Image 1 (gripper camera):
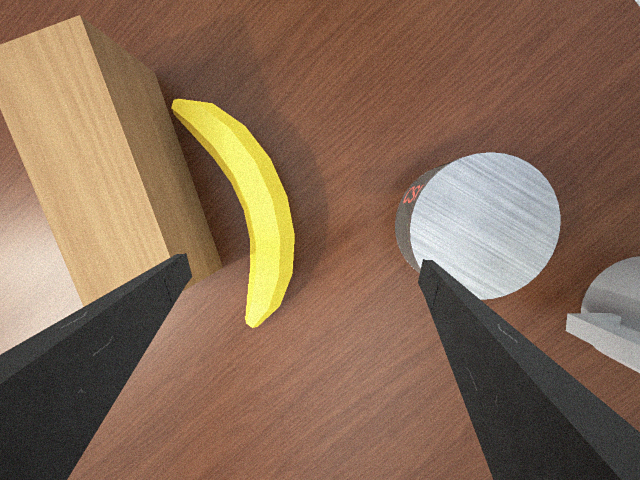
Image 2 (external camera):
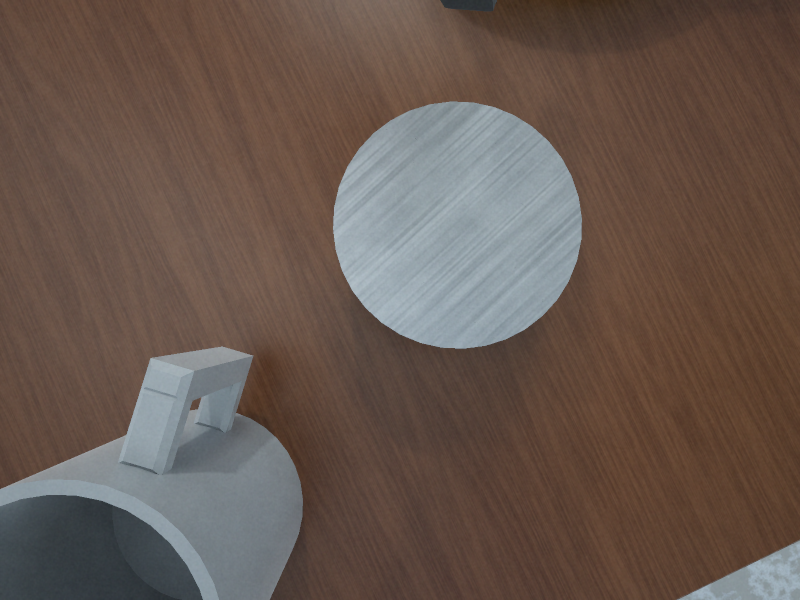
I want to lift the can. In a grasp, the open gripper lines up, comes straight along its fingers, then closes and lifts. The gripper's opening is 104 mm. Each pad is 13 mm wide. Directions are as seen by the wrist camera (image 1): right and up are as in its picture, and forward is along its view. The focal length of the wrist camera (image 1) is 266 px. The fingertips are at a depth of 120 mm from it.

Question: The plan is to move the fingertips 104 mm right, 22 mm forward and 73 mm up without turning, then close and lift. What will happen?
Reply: The fingers miss it, and close on air.

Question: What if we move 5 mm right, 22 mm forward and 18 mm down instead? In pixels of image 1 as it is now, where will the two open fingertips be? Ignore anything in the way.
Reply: [218, 295] and [413, 300]

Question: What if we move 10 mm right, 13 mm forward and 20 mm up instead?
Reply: [222, 222] and [431, 226]

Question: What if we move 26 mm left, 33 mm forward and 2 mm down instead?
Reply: [173, 263] and [353, 268]

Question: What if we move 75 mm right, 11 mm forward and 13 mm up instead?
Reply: [352, 237] and [566, 242]

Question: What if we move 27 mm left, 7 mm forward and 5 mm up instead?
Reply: [140, 252] and [358, 257]

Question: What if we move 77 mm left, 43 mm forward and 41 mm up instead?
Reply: [98, 191] and [266, 194]

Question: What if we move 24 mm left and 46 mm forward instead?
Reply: [186, 258] and [352, 262]
